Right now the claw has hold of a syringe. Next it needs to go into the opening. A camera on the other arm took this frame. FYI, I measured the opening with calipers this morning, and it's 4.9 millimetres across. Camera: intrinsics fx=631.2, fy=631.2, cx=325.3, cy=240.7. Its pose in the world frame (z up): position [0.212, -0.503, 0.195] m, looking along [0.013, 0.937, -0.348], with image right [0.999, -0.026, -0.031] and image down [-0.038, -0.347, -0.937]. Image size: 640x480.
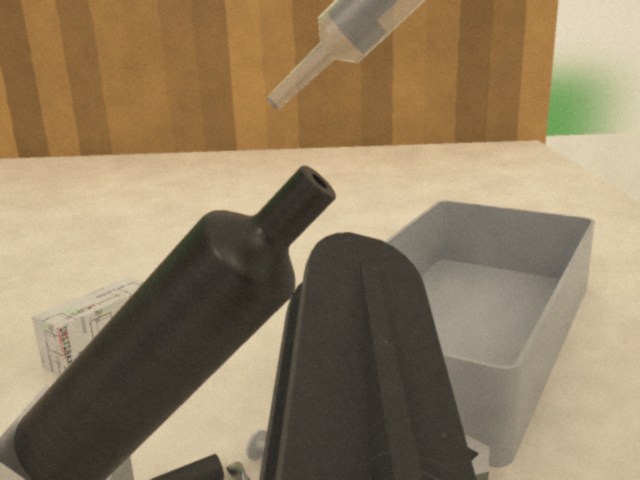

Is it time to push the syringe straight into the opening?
Not yet. Swing the syringe's tail end 5° left, pivoting on its tip. Shift the syringe 19 mm right and 12 mm away from the camera. Then slide it straight in.

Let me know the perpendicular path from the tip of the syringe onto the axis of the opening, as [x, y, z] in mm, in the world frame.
[15.1, 9.0, -13.8]

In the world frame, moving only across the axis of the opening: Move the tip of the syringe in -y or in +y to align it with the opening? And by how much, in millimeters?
+y, 9 mm

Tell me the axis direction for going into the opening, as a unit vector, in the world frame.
[-0.69, 0.07, -0.72]

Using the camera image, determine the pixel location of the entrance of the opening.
(319,181)

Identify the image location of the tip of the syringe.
(272,103)

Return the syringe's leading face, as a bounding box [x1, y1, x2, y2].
[266, 97, 278, 109]

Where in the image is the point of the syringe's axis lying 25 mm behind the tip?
(361,17)

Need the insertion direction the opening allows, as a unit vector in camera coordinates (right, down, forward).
[-0.67, 0.67, 0.31]

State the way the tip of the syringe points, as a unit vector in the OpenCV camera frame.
[-0.73, 0.61, 0.31]

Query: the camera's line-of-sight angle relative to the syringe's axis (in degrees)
76°

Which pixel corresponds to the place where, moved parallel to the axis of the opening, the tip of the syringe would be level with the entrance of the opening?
(247,132)

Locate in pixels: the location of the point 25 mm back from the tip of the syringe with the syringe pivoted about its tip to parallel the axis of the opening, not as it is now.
(354,9)
